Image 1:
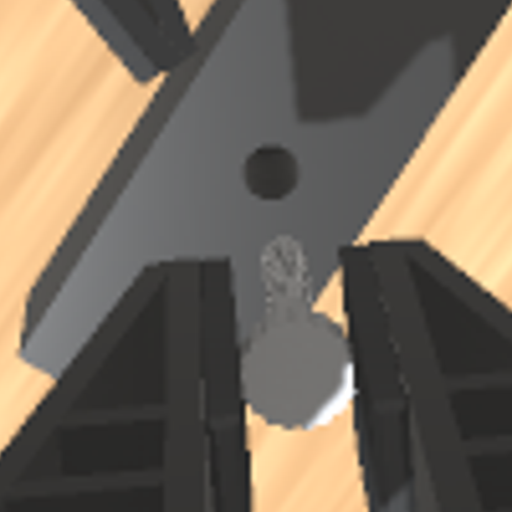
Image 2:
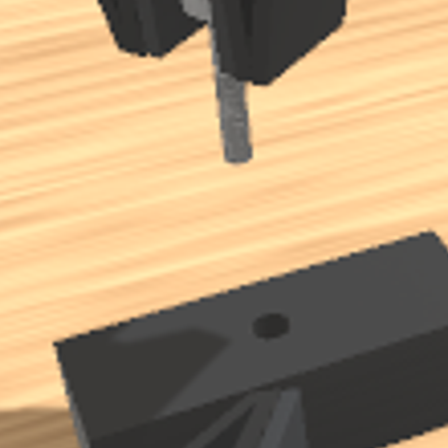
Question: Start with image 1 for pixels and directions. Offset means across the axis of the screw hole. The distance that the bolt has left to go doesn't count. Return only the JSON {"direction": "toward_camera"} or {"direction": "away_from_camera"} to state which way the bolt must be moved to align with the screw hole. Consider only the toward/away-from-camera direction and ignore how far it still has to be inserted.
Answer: {"direction": "away_from_camera"}
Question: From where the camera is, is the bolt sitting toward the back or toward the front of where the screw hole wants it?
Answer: front
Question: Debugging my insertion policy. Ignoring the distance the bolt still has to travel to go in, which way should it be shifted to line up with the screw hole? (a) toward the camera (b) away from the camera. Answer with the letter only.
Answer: b
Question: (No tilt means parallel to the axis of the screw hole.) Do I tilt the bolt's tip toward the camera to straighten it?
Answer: No.
